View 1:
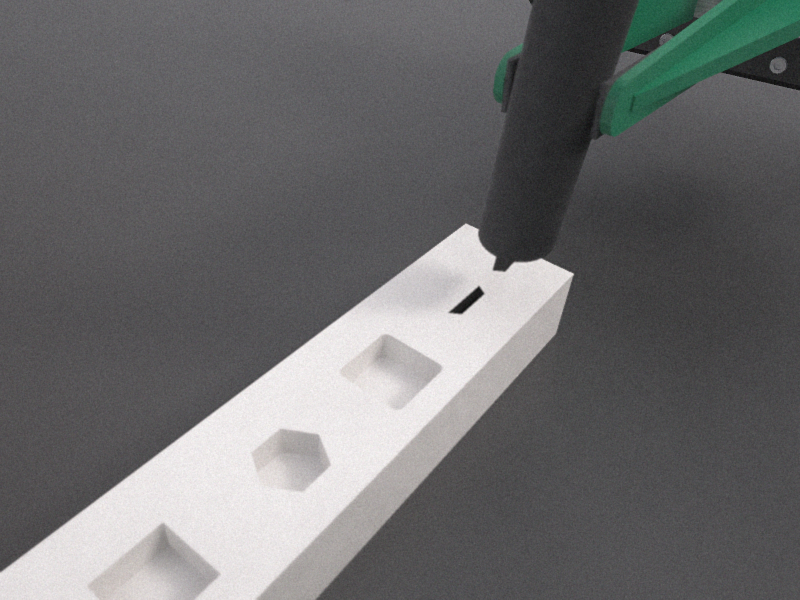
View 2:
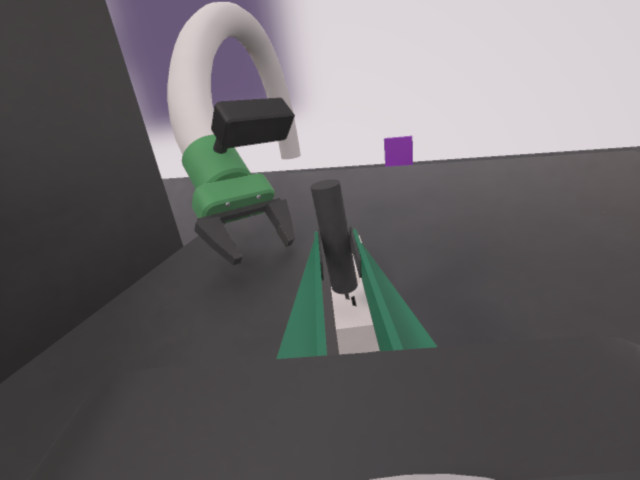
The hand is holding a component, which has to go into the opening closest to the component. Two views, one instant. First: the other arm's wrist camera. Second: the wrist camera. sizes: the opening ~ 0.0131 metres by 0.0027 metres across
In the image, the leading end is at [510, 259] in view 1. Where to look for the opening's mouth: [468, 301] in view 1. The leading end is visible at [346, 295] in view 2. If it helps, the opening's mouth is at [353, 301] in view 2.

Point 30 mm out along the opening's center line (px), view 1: [489, 186]
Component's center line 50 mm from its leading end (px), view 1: [574, 37]
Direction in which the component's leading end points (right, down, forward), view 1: [-0.11, 0.72, 0.69]
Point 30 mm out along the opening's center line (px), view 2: [349, 260]
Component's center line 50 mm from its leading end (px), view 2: [332, 220]
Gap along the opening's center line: 10.1 mm
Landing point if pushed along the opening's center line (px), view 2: [347, 308]
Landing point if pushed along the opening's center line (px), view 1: [502, 294]
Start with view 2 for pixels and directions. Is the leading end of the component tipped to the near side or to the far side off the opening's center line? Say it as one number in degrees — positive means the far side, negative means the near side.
-0.9
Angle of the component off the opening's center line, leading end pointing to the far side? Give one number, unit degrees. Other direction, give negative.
-0.9
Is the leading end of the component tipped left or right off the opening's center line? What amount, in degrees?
Right, 3.9°
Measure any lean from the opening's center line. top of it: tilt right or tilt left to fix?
right
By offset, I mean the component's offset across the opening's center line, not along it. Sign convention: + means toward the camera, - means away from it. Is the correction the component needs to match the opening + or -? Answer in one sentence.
The correction is -.
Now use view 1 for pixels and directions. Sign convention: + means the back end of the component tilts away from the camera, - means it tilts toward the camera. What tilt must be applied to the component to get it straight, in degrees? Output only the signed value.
+2.6
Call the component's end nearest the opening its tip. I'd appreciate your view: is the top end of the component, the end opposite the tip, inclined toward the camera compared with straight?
Yes
